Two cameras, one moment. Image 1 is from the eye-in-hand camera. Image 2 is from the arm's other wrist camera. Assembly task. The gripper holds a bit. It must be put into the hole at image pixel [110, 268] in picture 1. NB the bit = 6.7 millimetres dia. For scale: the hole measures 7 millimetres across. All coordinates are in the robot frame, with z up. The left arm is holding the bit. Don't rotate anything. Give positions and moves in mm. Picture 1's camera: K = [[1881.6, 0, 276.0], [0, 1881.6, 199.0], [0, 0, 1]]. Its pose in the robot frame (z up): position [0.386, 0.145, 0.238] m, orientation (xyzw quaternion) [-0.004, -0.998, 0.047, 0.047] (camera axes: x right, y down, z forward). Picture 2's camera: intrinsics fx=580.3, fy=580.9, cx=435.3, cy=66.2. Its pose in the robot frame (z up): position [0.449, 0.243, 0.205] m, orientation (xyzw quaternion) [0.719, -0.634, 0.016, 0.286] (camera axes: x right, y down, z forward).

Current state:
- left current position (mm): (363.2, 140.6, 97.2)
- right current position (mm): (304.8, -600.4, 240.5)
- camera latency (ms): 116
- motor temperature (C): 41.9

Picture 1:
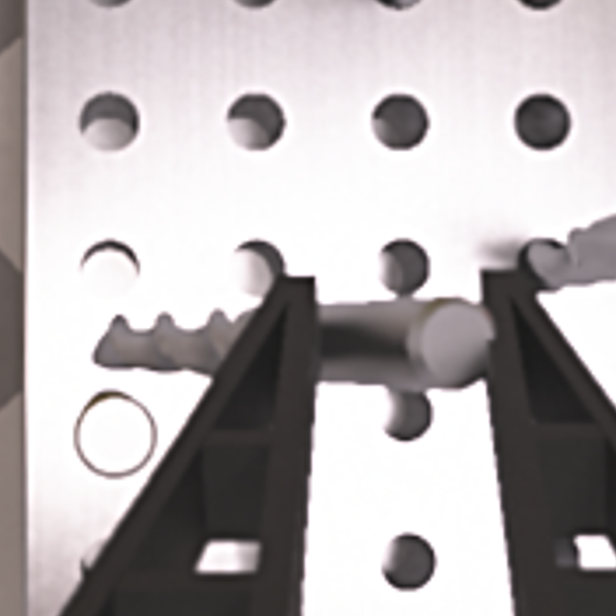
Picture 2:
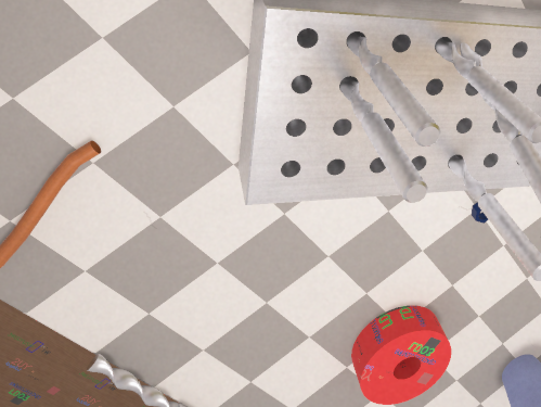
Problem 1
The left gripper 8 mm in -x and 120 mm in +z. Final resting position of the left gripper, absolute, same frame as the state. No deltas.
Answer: (355.2, 140.6, 217.2)
